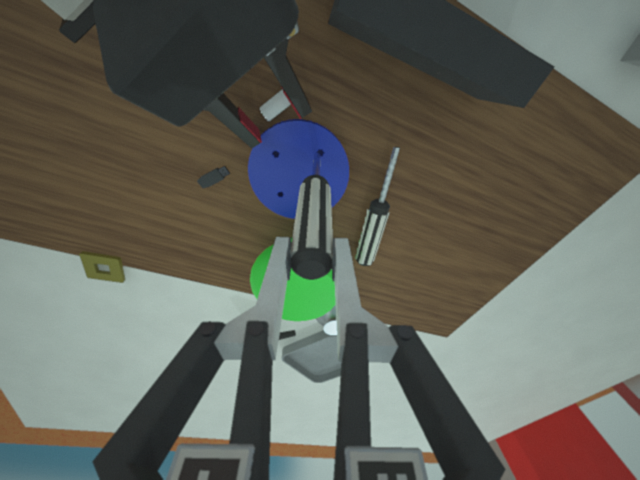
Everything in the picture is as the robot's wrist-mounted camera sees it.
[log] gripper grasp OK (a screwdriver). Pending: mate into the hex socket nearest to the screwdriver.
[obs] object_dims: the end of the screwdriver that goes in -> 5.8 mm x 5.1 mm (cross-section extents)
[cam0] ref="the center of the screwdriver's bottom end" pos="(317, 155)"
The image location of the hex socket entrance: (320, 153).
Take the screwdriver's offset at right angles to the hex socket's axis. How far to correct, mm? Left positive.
-3.2 mm
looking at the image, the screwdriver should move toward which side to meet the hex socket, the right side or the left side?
the right side
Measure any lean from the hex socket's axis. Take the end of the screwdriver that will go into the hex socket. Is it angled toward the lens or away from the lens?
Toward the lens
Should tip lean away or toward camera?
away
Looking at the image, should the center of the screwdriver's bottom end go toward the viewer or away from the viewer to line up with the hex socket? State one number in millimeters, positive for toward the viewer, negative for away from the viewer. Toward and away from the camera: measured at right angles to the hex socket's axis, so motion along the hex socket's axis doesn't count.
0.9
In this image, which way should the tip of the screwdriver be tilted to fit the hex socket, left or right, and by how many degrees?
Left, 4.9 degrees
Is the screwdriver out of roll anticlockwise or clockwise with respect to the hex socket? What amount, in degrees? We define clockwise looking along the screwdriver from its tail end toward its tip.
Unclear from this view: probably between 1.0° anticlockwise and 35.0° anticlockwise. A closer look or another angle would help.
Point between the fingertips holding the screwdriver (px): (312, 247)
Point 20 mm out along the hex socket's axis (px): (321, 160)
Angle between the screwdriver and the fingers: 0.0°
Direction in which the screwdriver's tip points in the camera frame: [0.01, -0.66, 0.75]
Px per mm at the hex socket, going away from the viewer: 1.2
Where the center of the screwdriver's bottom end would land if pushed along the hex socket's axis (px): (316, 154)
